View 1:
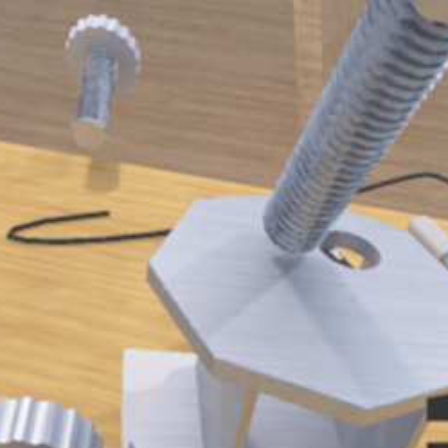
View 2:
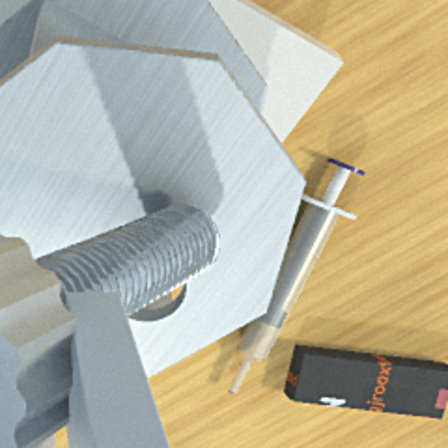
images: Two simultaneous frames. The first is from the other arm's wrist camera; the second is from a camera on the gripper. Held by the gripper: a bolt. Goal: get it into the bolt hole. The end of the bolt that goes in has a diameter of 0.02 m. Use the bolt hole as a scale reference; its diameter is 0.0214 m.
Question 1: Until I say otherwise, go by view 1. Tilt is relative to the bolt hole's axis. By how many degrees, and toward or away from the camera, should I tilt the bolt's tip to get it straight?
28 degrees, toward the camera.
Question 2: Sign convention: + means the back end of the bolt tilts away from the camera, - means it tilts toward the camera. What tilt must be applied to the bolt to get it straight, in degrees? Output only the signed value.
+28
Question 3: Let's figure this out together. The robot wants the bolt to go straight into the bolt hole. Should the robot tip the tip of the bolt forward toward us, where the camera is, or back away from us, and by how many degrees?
Forward toward us, 28 degrees.
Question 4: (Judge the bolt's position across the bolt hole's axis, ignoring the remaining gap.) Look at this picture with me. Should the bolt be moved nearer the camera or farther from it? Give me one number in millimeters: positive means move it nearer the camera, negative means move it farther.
-9 mm
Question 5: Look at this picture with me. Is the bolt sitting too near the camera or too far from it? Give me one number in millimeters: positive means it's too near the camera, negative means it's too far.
+9 mm
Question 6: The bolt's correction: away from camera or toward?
Away from the camera.
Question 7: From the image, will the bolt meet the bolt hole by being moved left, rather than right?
No
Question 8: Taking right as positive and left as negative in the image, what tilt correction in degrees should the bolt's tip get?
10°
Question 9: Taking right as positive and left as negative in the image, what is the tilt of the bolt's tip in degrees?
-10°
